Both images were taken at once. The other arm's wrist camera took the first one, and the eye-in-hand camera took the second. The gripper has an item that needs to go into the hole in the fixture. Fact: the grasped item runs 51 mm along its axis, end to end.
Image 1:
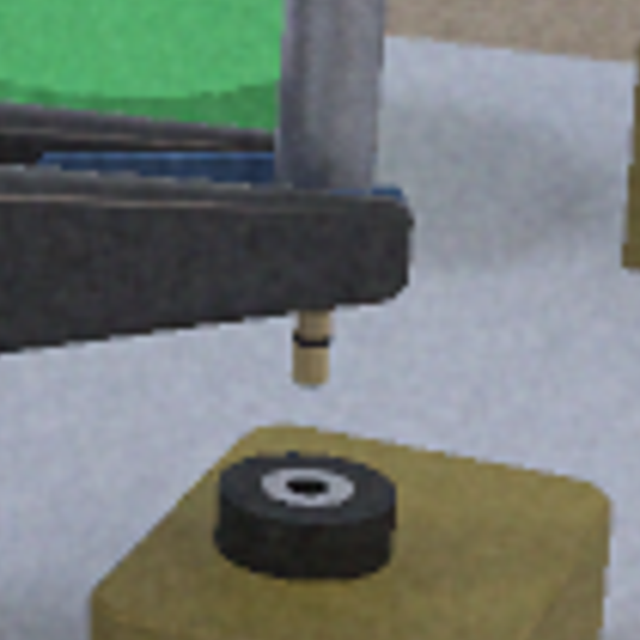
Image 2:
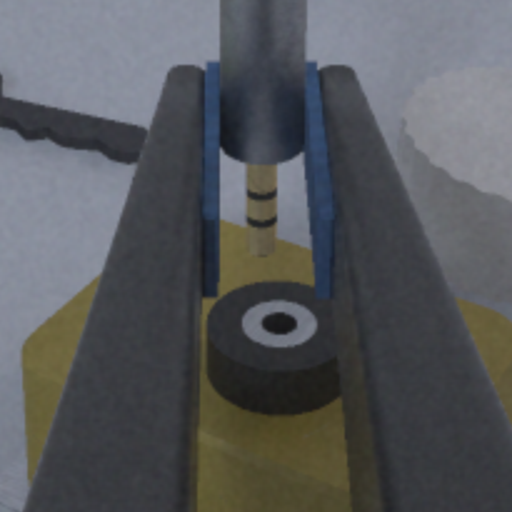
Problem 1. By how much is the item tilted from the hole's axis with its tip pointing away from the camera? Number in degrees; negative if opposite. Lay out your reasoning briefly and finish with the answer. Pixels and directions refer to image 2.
If it were straight, the item would be seen about 56° from end-on
It's seen about 56° from end-on
Its back end leans 56 - 56 = 0°
Answer: 0
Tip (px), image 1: (309, 382)
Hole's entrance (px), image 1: (307, 487)
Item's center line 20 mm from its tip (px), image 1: (322, 183)
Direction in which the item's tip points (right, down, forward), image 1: [-0.02, 0.94, 0.33]
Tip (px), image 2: (261, 251)
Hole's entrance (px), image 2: (279, 323)
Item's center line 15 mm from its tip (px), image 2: (262, 135)
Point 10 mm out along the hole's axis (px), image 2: (280, 250)
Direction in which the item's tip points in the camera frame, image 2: [0.00, 0.94, 0.34]
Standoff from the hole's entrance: 9.8 mm
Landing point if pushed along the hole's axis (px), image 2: (260, 323)
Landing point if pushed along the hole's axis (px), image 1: (302, 478)
